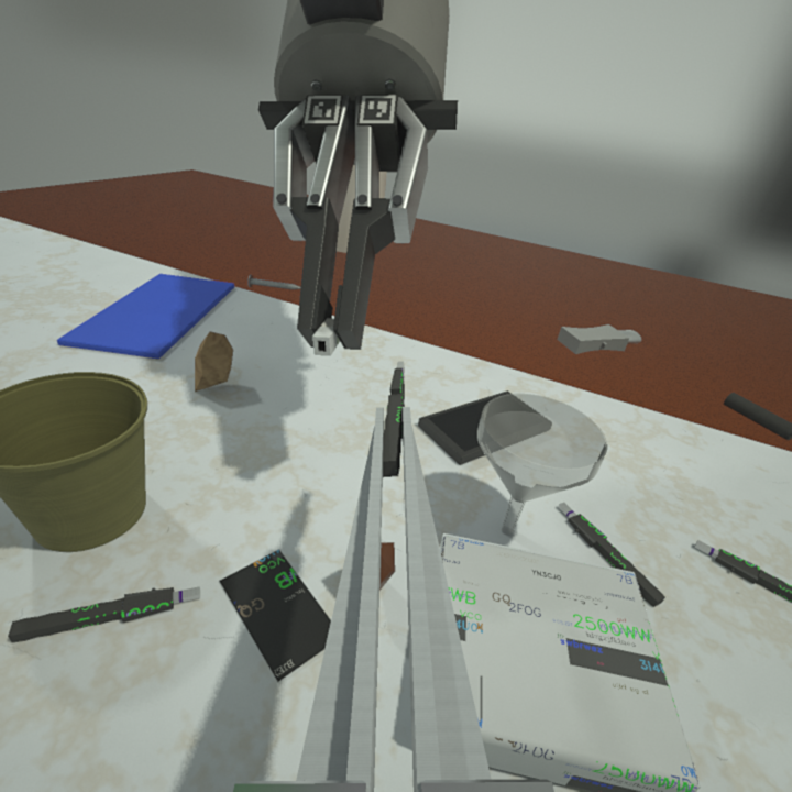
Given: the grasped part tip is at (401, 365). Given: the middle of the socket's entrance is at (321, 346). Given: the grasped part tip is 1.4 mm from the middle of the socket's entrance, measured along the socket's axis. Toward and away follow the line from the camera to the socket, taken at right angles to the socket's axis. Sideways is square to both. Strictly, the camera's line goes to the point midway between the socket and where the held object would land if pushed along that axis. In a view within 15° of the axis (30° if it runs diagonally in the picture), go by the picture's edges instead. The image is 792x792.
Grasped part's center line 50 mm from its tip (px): (392, 439)
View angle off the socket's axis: 26.5 degrees
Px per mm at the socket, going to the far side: 2.3
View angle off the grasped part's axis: 27.0 degrees
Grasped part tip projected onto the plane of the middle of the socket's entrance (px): (401, 364)
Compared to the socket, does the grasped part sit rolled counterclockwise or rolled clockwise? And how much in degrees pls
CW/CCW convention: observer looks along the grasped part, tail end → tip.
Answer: Unclear from this view: somewhere between 11.0 degrees clockwise and 19.0 degrees counterclockwise. I'd look again from closer, or from another side.
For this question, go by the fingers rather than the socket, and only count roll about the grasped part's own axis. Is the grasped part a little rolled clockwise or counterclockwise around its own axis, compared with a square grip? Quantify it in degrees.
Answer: Can't tell exactly from this view: probably between 9.0 degrees clockwise and 21.0 degrees counterclockwise. A closer look or another angle would help.
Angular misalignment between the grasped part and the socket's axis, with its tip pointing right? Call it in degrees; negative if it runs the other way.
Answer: -4.4
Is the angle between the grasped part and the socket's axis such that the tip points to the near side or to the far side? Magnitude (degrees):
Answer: Near side, 1.5 degrees
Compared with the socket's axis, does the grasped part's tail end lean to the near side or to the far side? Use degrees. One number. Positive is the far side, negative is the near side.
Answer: 1.5
